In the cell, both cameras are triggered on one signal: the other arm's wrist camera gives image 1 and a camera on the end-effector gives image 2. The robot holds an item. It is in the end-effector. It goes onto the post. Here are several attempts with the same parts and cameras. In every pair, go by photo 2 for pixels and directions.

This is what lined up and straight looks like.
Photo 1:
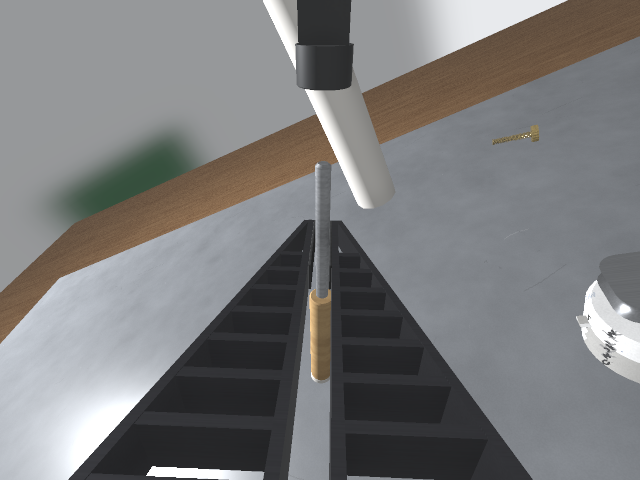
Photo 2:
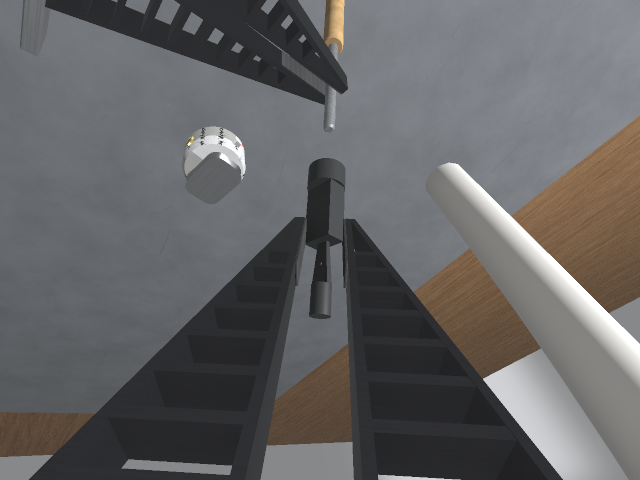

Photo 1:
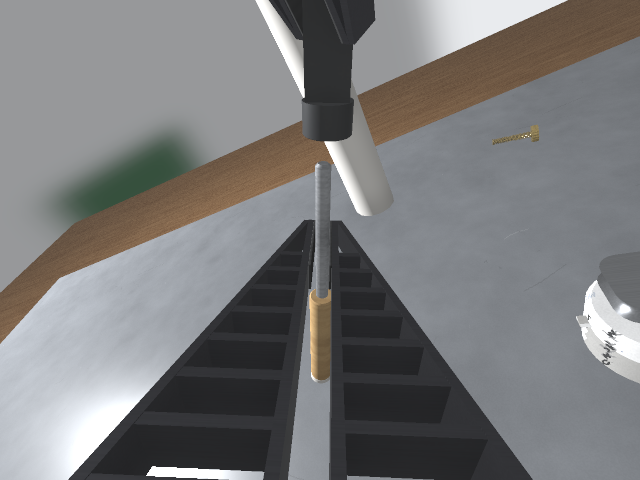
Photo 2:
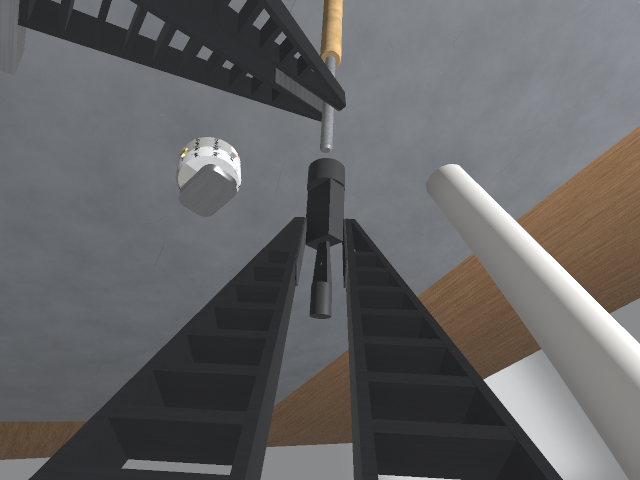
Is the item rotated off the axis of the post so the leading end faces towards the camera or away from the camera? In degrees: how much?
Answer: 0°

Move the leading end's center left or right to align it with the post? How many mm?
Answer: 0.7 mm left

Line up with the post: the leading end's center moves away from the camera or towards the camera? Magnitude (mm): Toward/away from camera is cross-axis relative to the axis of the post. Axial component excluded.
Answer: 2.3 mm towards

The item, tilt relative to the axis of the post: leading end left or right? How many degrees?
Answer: 0°
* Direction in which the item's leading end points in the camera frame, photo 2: [0.04, -0.89, 0.45]
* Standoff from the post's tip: 9.3 mm

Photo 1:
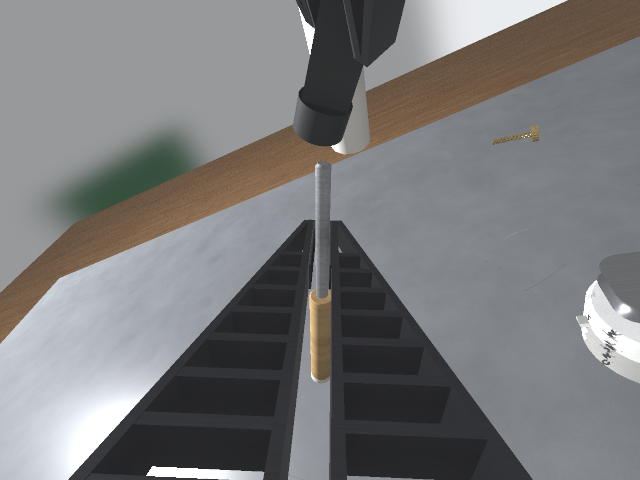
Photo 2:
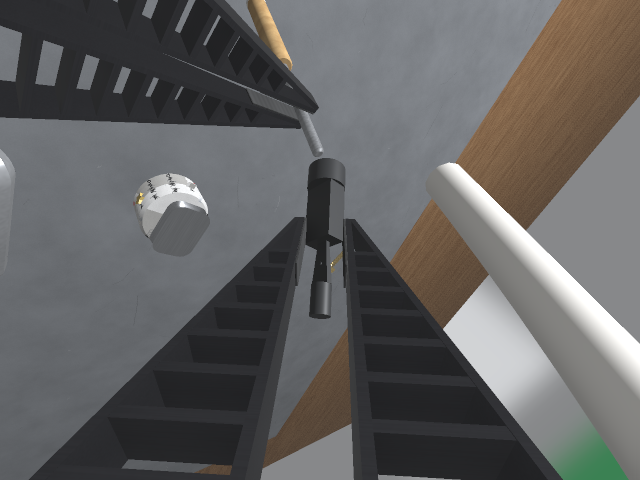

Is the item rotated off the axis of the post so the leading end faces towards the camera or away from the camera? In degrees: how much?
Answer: 7° away

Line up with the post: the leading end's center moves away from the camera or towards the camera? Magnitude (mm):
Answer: 2.3 mm away

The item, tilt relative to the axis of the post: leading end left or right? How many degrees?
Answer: 20° right
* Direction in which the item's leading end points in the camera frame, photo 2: [0.05, -0.89, 0.45]
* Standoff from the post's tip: 11.5 mm

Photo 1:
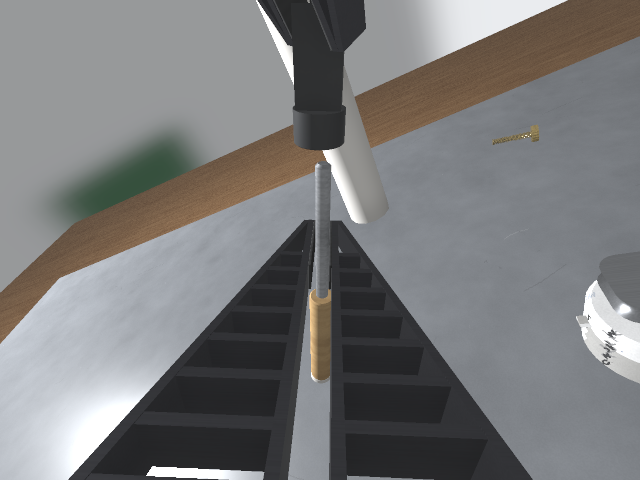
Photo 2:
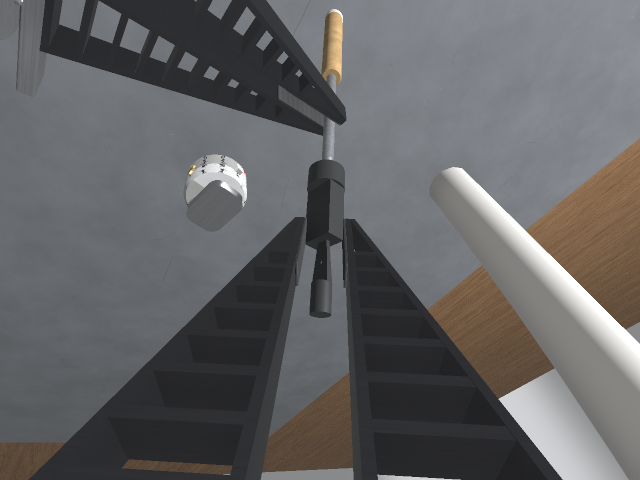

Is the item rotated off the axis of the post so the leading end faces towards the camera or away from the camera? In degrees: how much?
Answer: 0°

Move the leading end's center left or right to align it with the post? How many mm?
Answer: 0.2 mm right

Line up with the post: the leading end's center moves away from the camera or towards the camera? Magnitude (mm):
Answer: 2.0 mm away

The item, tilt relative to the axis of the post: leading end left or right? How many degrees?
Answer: 0°
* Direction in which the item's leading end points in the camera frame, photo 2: [0.04, -0.87, 0.49]
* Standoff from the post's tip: 7.8 mm

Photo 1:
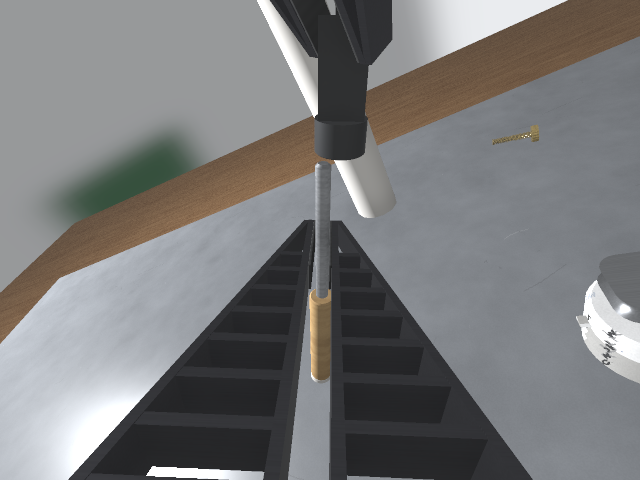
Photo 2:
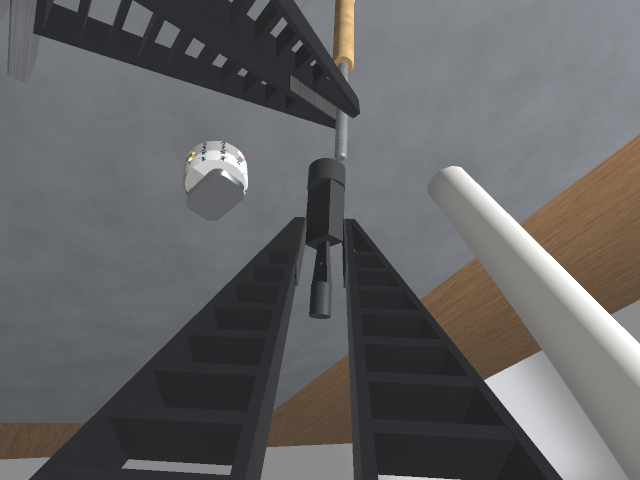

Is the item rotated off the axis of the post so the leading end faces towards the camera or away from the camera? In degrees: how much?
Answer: 0°

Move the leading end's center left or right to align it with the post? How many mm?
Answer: 5.9 mm right

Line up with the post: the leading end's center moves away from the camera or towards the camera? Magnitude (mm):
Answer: 1.8 mm towards

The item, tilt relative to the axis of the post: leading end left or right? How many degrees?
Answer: 0°
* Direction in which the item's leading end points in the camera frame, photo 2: [0.05, -0.89, 0.45]
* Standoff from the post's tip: 5.3 mm
